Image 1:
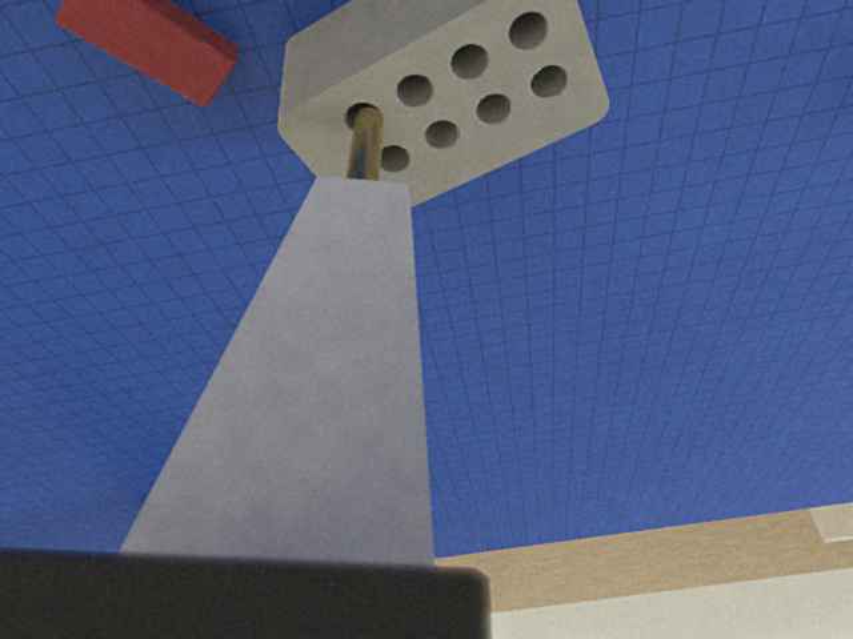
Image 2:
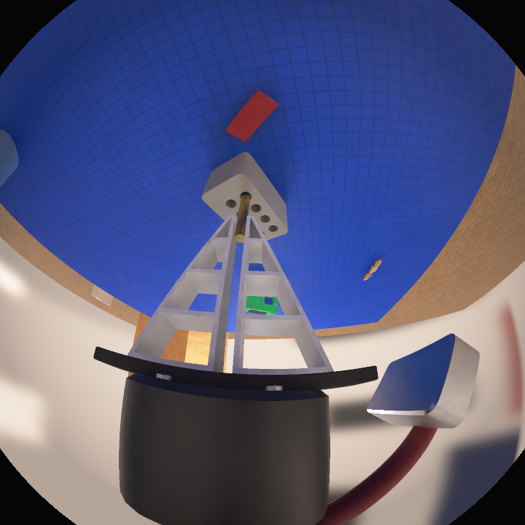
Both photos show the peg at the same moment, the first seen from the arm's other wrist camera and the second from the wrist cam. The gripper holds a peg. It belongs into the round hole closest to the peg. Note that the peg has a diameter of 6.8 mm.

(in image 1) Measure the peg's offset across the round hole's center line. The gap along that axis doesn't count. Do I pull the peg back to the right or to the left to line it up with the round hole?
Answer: left
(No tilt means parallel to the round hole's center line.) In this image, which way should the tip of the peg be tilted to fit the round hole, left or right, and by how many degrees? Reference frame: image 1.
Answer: Left, 6 degrees
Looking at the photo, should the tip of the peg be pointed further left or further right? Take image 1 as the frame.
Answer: It should be pointed further left.
